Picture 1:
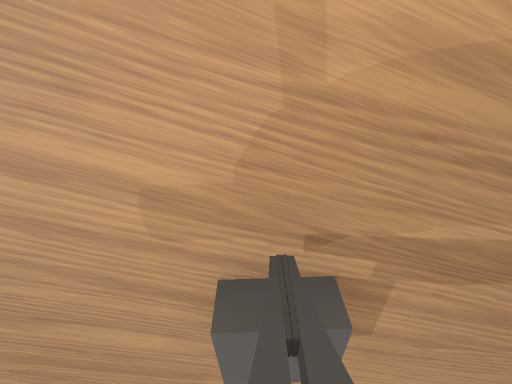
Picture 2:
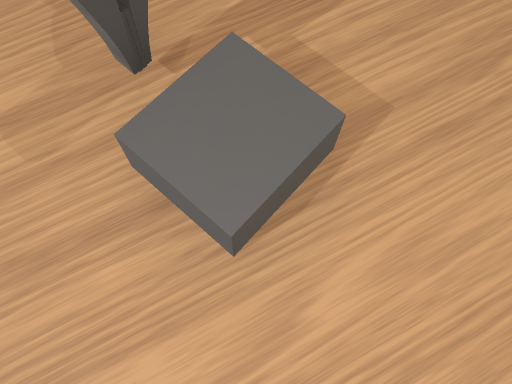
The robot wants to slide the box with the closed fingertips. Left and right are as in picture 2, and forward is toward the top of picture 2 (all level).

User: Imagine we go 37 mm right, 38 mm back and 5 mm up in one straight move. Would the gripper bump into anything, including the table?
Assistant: Yes
